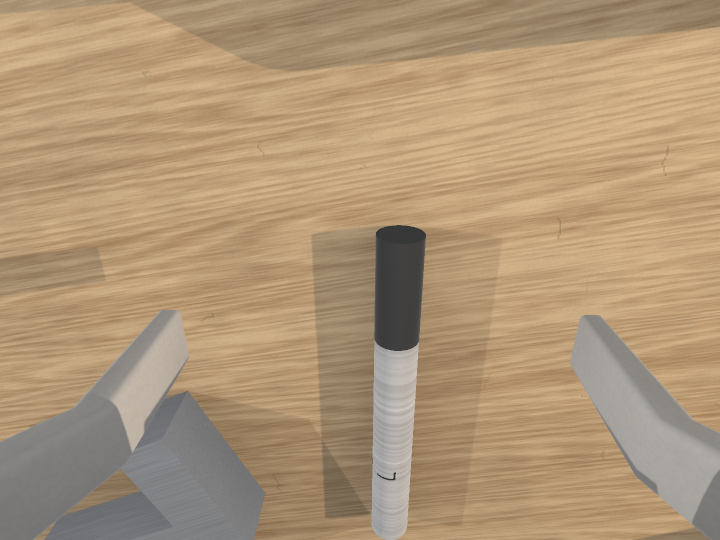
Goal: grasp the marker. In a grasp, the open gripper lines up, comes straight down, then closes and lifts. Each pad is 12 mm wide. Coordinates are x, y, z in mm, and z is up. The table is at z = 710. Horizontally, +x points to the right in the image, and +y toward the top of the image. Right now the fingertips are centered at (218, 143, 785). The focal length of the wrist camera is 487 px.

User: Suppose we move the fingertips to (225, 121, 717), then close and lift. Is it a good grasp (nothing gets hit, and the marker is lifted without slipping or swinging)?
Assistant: Yes

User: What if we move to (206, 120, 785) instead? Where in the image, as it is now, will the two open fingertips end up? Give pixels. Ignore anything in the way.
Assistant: (147, 425) and (496, 432)
